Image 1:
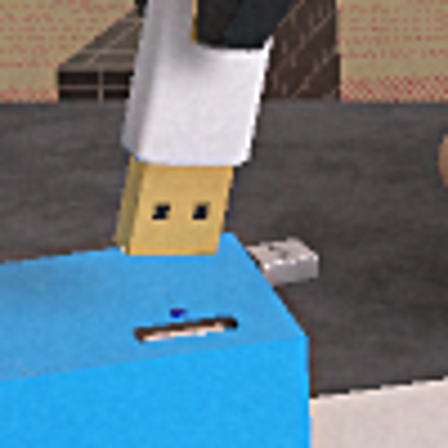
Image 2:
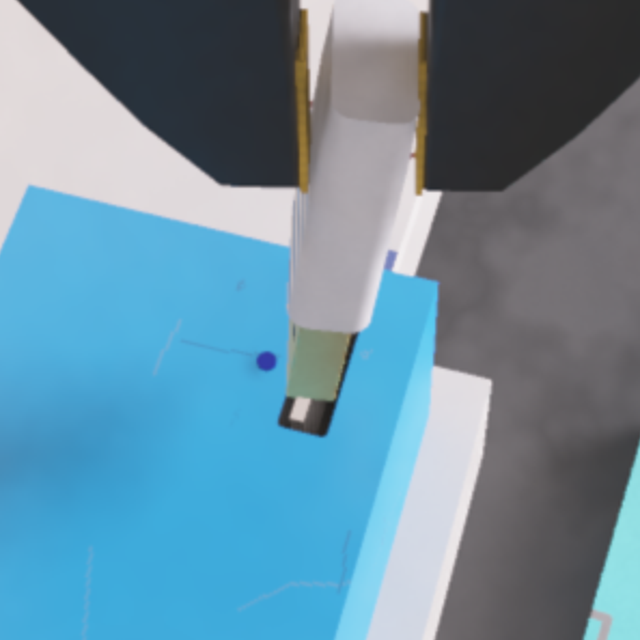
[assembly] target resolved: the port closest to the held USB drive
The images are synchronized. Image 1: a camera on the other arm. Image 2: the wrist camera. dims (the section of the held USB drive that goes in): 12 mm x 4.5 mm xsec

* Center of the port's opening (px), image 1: [185, 328]
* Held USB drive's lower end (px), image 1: [165, 249]
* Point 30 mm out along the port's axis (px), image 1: [172, 85]
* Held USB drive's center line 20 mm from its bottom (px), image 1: [196, 91]
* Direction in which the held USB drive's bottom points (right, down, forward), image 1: [-0.20, 0.98, 0.09]
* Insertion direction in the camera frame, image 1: [0.05, 1.00, 0.06]
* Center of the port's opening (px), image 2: [319, 375]
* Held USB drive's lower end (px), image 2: [311, 347]
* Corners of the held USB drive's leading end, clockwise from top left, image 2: [290, 294], [337, 299], [334, 402], [285, 398]
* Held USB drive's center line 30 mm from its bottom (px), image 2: [359, 128]
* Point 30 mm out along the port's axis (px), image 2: [310, 224]
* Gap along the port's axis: 10.1 mm
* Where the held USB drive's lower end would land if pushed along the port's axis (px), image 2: [314, 393]
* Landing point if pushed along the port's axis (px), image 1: [169, 330]
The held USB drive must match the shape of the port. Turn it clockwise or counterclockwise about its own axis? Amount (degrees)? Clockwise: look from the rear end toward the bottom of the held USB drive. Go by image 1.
Clockwise, 14 degrees
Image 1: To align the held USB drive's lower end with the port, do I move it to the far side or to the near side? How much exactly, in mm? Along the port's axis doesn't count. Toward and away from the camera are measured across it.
Far side, 0.4 mm
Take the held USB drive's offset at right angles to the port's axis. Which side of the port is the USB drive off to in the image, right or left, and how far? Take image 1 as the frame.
Left, 1.9 mm
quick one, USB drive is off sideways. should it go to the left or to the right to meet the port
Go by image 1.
to the right
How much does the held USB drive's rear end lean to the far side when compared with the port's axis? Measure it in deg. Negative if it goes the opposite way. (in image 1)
-4
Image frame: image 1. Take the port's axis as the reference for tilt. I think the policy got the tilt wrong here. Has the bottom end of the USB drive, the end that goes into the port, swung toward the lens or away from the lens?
away
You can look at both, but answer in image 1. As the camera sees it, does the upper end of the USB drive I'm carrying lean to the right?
Yes
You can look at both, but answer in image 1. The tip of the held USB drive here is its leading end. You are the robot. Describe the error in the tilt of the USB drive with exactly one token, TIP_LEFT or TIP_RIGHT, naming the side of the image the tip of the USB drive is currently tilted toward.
TIP_LEFT
